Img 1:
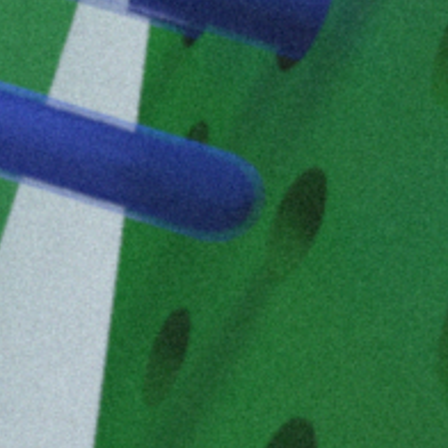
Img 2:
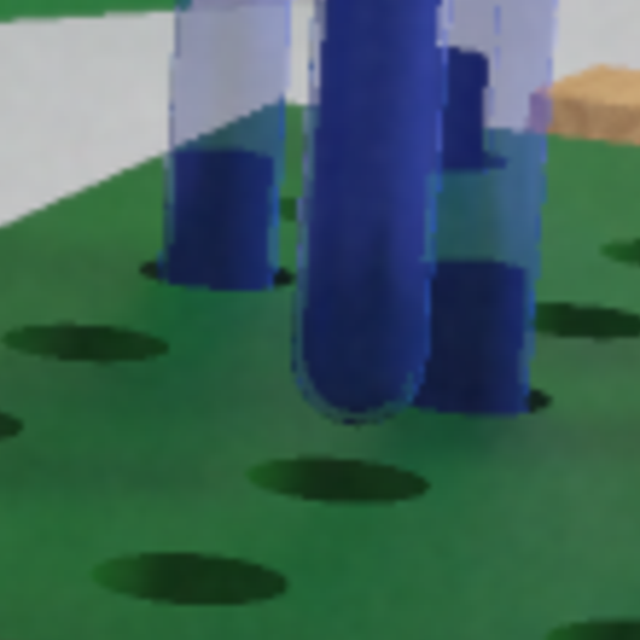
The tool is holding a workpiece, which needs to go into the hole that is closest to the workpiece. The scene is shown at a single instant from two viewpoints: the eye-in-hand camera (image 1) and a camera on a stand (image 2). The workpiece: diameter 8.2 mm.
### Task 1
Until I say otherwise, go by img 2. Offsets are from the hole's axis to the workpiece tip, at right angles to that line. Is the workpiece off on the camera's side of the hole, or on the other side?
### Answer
the camera's side

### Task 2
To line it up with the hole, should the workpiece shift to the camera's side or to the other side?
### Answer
the other side

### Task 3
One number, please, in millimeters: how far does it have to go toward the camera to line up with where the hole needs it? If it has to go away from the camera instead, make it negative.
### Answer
-0.6 mm

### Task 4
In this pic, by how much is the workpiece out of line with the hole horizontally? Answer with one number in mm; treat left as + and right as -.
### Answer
-0.8 mm

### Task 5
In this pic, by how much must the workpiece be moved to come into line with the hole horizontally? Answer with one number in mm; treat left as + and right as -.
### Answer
+0.8 mm

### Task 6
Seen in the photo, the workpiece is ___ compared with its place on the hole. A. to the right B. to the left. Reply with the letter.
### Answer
A
